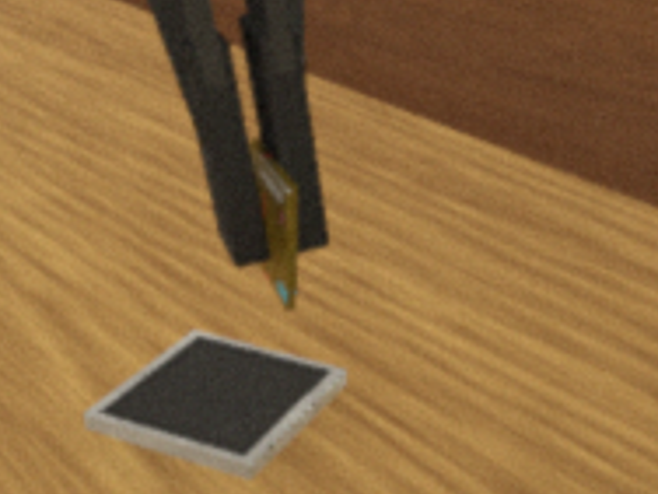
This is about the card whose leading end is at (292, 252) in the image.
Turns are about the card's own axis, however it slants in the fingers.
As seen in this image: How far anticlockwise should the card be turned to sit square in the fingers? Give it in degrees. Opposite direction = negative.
10.6
